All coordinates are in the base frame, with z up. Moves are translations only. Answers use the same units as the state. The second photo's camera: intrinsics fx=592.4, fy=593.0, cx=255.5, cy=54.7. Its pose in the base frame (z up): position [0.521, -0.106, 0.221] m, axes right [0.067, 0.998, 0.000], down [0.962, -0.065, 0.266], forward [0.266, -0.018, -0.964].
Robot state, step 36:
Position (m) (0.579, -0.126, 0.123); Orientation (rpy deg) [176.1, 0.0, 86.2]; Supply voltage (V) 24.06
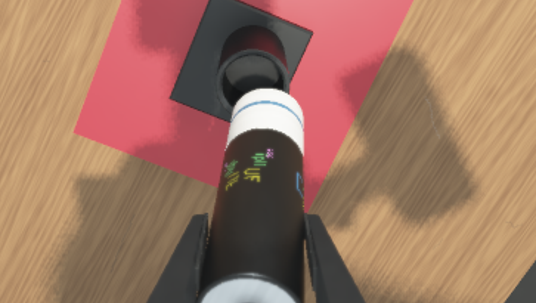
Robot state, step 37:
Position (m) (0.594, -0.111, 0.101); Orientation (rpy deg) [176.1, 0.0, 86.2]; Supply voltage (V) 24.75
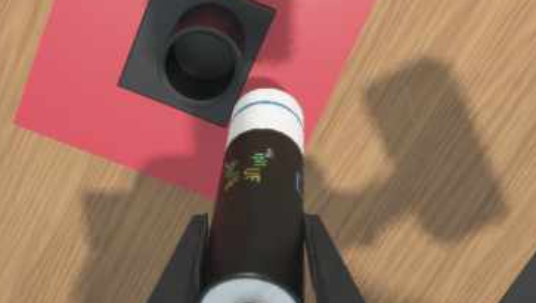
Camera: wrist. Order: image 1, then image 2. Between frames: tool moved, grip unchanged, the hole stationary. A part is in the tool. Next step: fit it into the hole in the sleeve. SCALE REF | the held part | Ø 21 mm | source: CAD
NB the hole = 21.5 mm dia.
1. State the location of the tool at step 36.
(0.579, -0.126, 0.123)

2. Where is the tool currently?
(0.594, -0.111, 0.101)
